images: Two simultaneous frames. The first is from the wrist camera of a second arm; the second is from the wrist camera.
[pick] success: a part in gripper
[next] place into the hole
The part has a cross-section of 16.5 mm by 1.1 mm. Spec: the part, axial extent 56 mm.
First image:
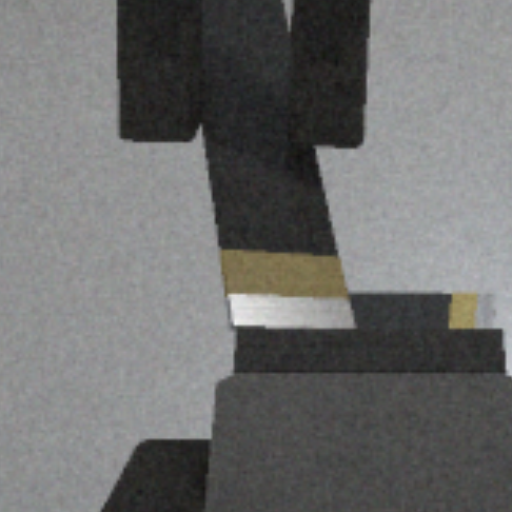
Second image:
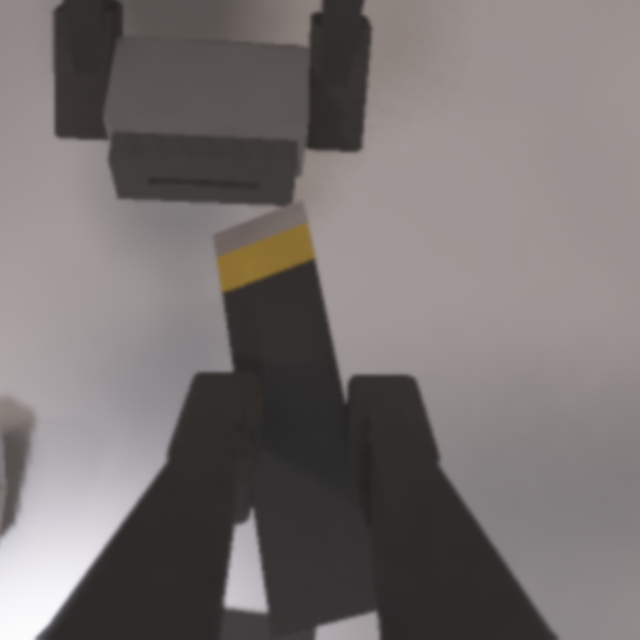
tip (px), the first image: (294, 329)
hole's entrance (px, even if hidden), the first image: (369, 354)
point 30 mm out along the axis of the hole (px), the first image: (369, 137)
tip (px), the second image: (258, 218)
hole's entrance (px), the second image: (204, 184)
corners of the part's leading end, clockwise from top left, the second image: (212, 234), (301, 199), (304, 202), (216, 236)
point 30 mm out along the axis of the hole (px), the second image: (185, 373)
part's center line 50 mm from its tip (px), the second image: (319, 566)
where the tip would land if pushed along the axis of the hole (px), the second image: (259, 194)
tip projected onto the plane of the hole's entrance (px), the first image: (293, 364)

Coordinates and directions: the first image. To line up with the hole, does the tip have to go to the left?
no

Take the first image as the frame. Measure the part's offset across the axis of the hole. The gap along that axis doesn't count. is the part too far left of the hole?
yes

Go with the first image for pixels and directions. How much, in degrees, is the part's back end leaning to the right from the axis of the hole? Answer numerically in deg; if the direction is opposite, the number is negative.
-12

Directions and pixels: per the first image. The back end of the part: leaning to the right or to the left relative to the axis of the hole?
left

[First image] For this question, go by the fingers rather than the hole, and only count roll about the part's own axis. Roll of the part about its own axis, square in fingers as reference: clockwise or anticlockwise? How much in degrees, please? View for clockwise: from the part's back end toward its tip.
anticlockwise, 26 deg

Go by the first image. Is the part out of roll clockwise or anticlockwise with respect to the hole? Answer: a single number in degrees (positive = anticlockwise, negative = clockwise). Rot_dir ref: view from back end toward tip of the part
29

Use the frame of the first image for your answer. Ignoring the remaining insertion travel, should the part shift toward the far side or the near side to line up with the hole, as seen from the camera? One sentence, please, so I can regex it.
It should shift toward the near side.

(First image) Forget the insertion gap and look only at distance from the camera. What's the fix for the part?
Move it toward the camera.
